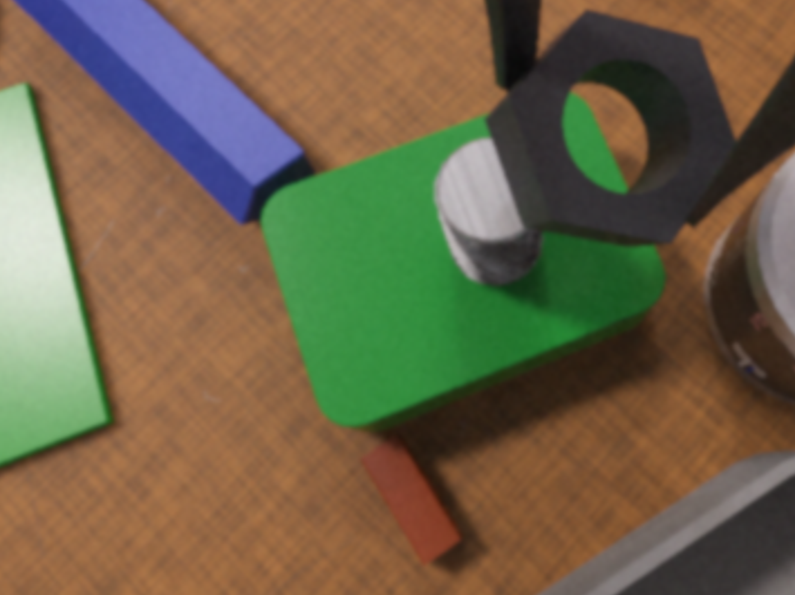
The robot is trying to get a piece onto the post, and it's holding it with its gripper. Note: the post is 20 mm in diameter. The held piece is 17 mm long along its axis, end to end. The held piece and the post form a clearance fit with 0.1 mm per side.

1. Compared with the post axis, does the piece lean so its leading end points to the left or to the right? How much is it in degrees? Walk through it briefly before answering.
Leading end at [590, 143]
10 mm back along its center line: [611, 133]
If it were straight, that would be at [595, 120]
The difference has a component of 17.0 px to the right
At about 6.43 px/mm, that's 17.0 / 6.43 = 2.6 mm
Its top leans asin(2.6 / 10) = 15° that way, so its leading end points to the left
Answer: 15 deg left

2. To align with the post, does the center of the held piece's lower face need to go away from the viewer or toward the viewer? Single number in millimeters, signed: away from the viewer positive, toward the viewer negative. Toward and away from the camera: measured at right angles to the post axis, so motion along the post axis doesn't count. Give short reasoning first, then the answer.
Leading end at [590, 143], post at [491, 188]
Gap along the axis ≈ 8.6 mm
Pushed straight on, it lands at [586, 160]
Its miss has a component of 35.7 px away from the viewer
Scale that way ≈ 5.41 px/mm
Offset = 35.7 / 5.41 = 6.6 mm
Answer: -6.6

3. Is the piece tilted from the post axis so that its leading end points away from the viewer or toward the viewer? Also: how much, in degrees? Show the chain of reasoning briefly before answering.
Leading end at [590, 143]
10 mm back along its center line: [611, 133]
If it were straight, that would be at [595, 120]
The difference has a component of 10.4 px toward the viewer
At about 5.95 px/mm, that's 10.4 / 5.95 = 1.7 mm
Its top leans asin(1.7 / 10) = 10° that way, so its leading end points away from the viewer
Answer: 10 deg away

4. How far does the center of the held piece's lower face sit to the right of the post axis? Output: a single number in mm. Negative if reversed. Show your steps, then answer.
Leading end at [590, 143], post at [491, 188]
Gap along the axis ≈ 8.6 mm
Pushed straight on, it lands at [586, 160]
Its miss has a component of 92.3 px to the right
Scale that way ≈ 5.72 px/mm
Offset = 92.3 / 5.72 = 16.1 mm
Answer: 16.1
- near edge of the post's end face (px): [486, 238]
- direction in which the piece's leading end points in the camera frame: [-0.26, 0.12, 0.96]
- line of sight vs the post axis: 18 deg
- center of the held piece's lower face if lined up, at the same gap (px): [490, 172]
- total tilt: 18 deg
